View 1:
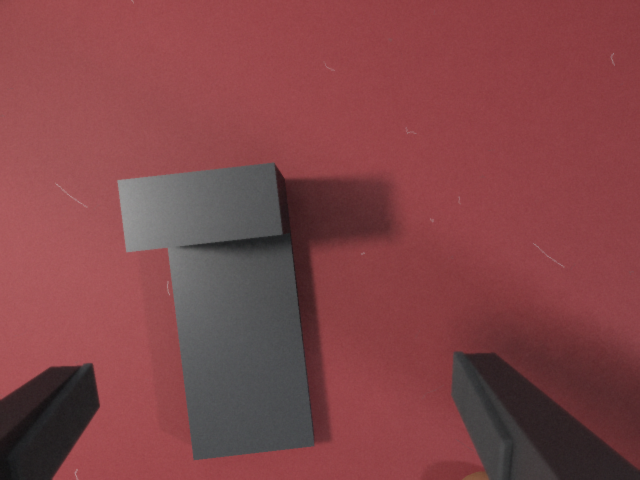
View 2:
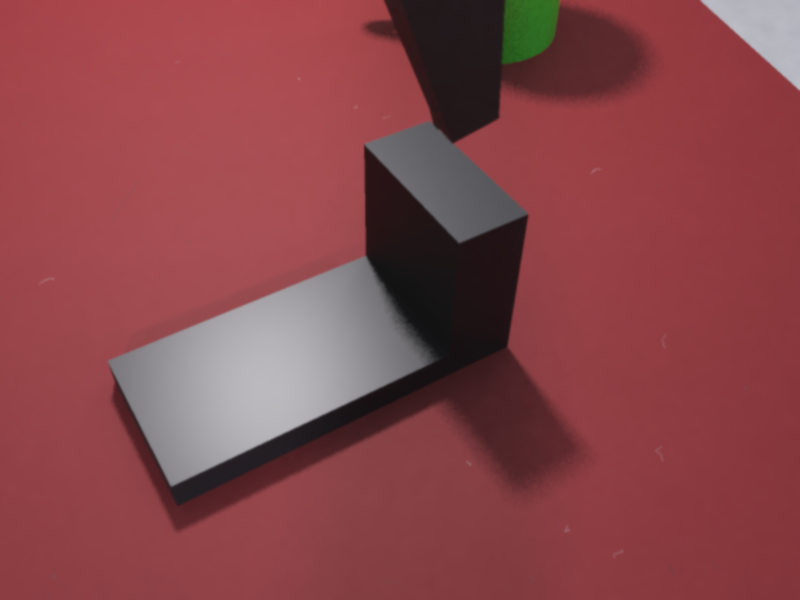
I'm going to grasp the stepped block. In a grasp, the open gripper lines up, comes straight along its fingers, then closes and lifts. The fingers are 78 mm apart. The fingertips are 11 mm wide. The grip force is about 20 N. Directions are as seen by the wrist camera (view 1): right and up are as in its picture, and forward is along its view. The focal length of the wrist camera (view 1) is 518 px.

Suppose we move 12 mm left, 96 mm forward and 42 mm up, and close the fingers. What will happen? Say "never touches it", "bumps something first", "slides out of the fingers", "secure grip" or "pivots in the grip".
bumps something first

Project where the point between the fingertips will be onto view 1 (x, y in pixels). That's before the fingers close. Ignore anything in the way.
(265, 211)
